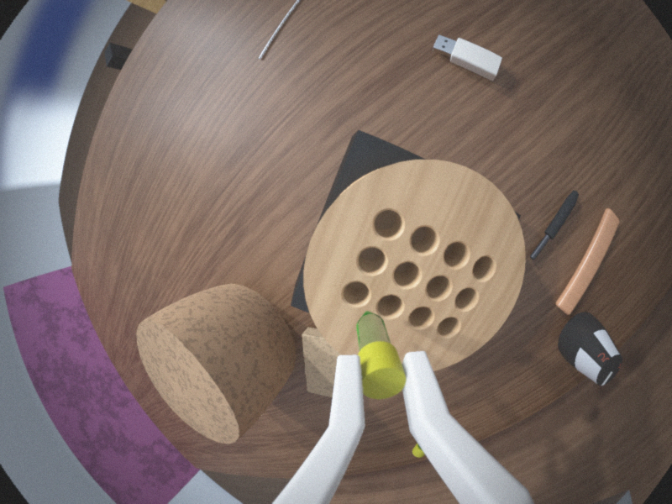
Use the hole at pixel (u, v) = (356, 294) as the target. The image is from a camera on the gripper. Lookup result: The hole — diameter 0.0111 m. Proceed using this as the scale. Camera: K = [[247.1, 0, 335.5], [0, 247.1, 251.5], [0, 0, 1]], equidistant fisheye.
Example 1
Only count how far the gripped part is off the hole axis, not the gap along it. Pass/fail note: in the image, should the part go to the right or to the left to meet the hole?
To the left

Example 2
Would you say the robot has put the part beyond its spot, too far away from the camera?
Yes

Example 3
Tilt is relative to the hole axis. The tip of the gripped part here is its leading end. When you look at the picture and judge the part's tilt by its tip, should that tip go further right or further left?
The tip should go further right.

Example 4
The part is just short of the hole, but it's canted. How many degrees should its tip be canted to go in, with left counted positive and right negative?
-5°

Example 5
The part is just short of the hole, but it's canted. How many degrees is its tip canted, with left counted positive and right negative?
+5°
